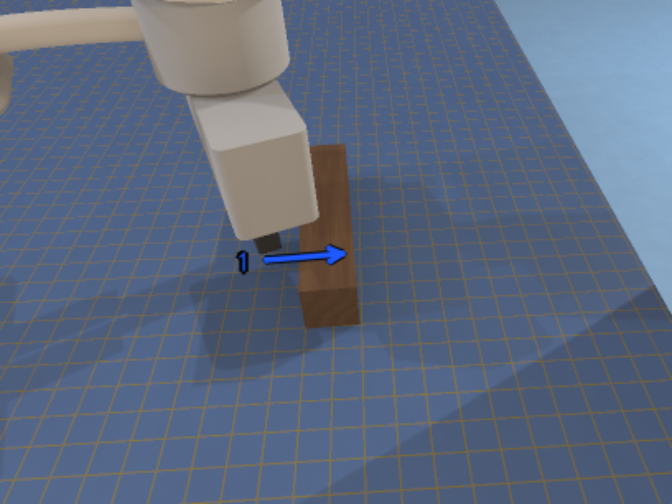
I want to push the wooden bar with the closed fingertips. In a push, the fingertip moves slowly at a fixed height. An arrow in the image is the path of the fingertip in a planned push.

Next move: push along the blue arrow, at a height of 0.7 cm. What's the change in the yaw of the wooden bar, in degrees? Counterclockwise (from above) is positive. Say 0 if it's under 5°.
25

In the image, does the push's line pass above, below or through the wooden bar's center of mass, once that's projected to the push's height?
Below it

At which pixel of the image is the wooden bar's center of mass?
(327, 225)

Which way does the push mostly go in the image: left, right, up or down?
right
